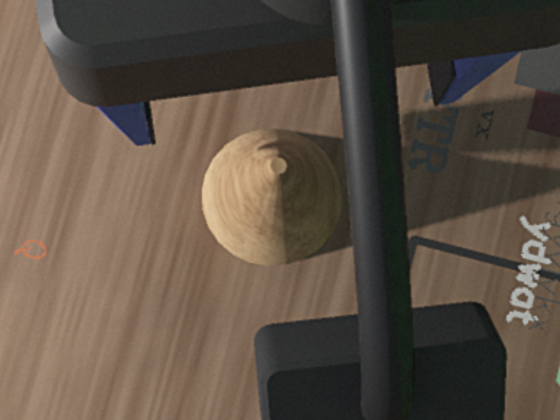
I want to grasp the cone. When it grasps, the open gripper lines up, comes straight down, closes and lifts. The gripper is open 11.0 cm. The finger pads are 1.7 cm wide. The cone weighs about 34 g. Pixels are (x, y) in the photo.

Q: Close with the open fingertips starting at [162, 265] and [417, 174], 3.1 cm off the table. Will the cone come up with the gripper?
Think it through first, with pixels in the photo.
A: Way in: clear.
The fingers overlap it by 1.0 cm from their tips.
They meet a corner or a slope.
That's too steep for friction to hold.
Answer: No.
